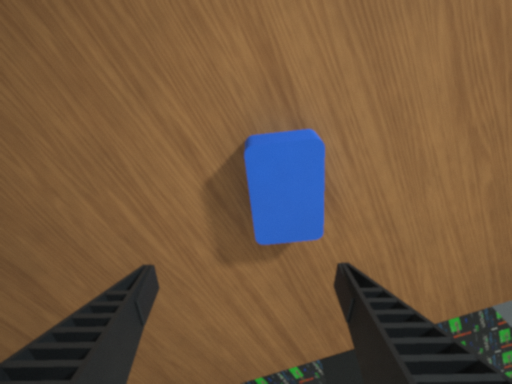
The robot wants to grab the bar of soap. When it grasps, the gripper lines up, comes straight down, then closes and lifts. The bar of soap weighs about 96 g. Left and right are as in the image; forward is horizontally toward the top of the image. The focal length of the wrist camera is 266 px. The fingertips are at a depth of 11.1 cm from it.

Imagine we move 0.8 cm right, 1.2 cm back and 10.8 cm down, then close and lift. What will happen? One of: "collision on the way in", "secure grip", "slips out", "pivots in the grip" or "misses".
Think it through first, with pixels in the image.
Open fingertips: [212, 185] and [305, 184]
Their height above the table: 1.0 cm
Way in: a finger hits the bar of soap at [308, 200].
Answer: collision on the way in

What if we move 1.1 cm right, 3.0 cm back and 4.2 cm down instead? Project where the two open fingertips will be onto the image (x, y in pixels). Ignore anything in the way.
[205, 260] and [327, 259]

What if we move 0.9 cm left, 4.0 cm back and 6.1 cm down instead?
[181, 252] and [289, 251]

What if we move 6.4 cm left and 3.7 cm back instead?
[35, 335] and [191, 333]

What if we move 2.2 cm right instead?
[209, 275] and [386, 273]

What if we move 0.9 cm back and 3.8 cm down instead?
[181, 237] and [313, 235]

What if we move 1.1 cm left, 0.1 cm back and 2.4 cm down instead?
[150, 241] and [299, 239]
